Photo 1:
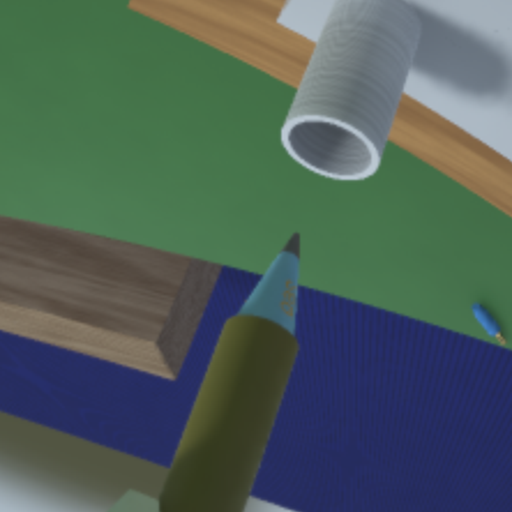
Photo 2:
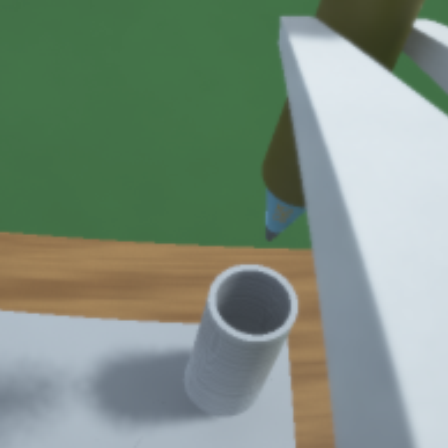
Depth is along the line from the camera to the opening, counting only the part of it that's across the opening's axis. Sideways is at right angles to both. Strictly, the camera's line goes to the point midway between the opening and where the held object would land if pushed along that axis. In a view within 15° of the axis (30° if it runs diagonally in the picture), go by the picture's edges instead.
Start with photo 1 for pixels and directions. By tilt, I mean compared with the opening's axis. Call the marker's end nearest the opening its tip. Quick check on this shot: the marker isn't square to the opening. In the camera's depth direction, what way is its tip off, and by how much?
Away from the camera, 8°

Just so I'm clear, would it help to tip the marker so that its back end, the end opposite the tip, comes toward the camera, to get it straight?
No

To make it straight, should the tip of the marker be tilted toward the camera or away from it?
The tip should be tilted 8° toward the camera.

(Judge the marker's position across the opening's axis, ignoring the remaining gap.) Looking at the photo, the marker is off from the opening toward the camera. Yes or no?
No
